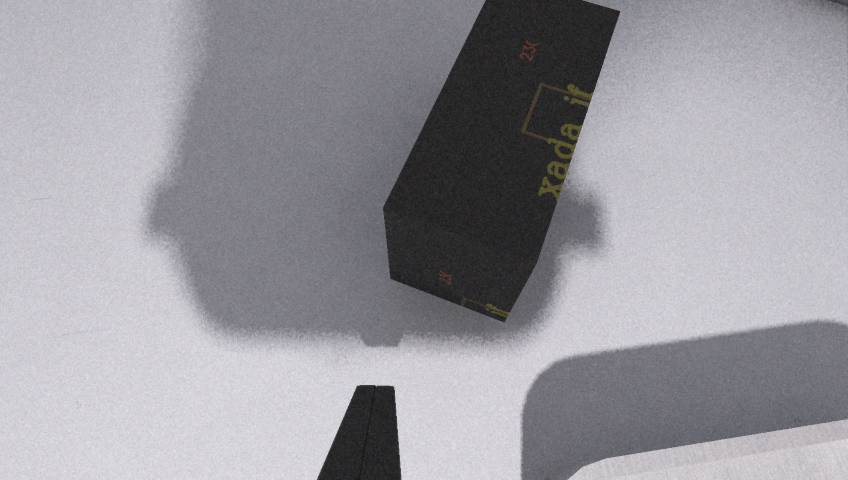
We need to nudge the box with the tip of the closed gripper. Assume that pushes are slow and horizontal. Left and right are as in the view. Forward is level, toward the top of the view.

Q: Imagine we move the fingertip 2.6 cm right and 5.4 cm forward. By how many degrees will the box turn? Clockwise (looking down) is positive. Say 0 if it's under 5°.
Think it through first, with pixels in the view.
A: The push goes from [376, 397] to [466, 218].
In the view, it goes mostly up.
The center of mass is at [500, 150]. Projected to the push's height, it's at [499, 155].
The push's line passes through the center of mass.
Pushing up, through the center of mass, slides it with almost no turn.
Answer: 0

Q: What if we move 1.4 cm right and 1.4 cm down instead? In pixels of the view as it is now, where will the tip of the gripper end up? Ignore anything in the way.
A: [428, 405]

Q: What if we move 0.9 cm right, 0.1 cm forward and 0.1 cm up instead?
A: [409, 394]

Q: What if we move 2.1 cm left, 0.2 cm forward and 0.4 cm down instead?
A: [298, 391]

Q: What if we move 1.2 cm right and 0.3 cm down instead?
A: [420, 397]

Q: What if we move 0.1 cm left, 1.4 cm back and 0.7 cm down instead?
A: [371, 453]
